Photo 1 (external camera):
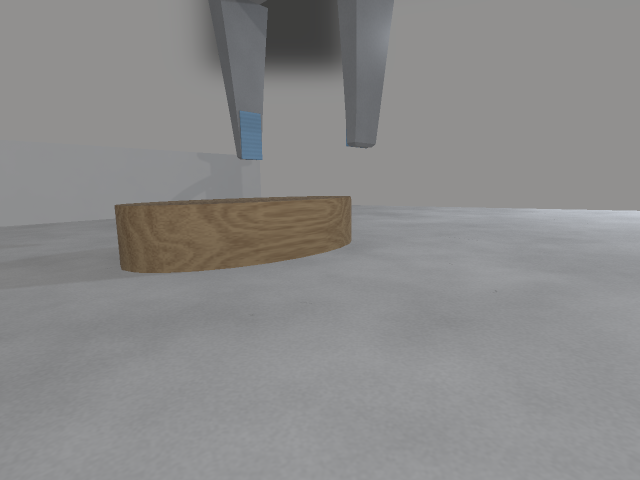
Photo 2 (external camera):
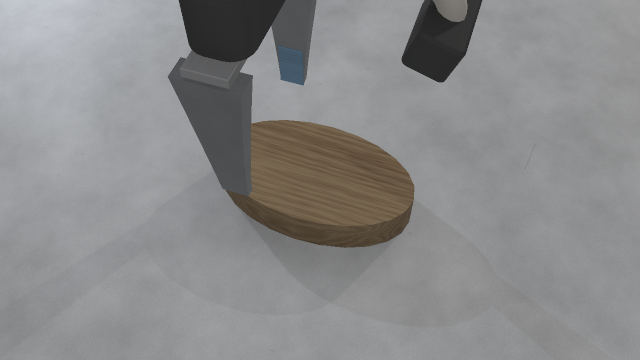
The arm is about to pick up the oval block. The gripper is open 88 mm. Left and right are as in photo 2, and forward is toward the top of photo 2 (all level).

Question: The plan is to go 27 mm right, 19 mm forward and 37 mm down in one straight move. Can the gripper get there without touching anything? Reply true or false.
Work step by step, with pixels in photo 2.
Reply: Path of the gripper's tip: (267, 131) to (312, 144)
Height above the table: 52 mm to 14 mm
After 34 mm, a finger hits the oval block at (262, 188).
Answer: false
